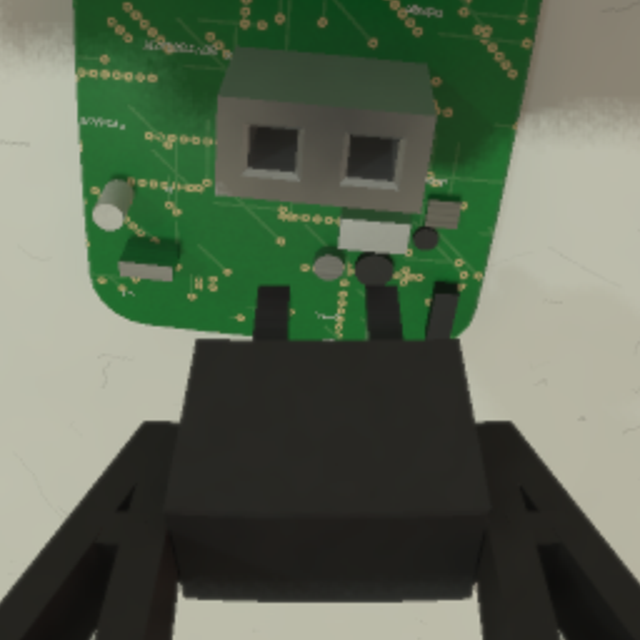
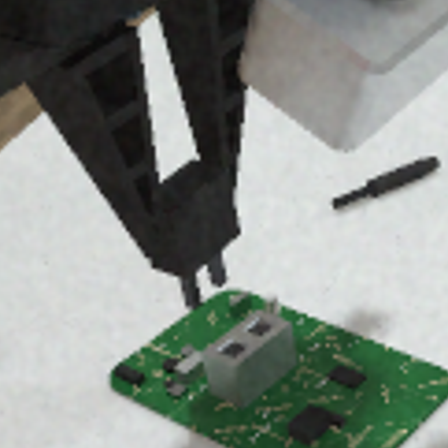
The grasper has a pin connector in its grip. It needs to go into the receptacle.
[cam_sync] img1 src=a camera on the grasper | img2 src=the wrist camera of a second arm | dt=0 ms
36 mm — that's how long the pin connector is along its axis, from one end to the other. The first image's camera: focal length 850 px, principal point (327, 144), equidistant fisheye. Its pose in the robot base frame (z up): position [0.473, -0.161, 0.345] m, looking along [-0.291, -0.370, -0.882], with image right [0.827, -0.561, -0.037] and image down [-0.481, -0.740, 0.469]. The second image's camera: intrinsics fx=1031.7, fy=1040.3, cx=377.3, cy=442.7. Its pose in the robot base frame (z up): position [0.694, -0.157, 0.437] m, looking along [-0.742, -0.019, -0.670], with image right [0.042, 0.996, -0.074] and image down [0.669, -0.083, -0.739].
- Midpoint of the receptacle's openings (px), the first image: (322, 156)
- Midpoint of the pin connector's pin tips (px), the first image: (327, 298)
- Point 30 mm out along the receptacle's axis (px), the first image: (308, 318)
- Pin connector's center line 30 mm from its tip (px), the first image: (327, 505)
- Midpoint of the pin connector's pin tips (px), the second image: (207, 294)
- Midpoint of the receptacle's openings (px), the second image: (246, 337)
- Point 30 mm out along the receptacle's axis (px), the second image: (229, 250)
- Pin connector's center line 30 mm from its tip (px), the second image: (186, 204)
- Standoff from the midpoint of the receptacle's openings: 13 mm
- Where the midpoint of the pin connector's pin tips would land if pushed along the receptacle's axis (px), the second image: (214, 329)
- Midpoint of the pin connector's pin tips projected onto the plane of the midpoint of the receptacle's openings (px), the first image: (331, 235)

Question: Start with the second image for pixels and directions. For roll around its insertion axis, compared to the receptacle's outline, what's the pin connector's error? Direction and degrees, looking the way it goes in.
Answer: Counterclockwise 5°

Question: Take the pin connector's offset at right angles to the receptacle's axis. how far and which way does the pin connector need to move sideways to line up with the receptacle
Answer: 9 mm right

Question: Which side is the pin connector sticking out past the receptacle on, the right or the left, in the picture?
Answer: left

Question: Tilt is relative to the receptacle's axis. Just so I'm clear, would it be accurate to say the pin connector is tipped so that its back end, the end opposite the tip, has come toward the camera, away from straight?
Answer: Yes

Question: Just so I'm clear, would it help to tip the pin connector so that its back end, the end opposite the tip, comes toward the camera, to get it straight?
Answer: No

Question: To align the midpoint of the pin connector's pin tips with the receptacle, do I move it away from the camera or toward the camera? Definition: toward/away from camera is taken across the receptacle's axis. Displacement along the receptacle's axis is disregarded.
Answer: Toward

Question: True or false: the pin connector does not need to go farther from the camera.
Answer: True

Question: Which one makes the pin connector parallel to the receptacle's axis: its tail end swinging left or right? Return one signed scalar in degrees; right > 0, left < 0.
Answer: +1

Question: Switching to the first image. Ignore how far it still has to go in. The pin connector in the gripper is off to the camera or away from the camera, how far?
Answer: Away from the camera, 11 mm.

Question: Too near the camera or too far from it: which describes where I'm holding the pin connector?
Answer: Too far from it.
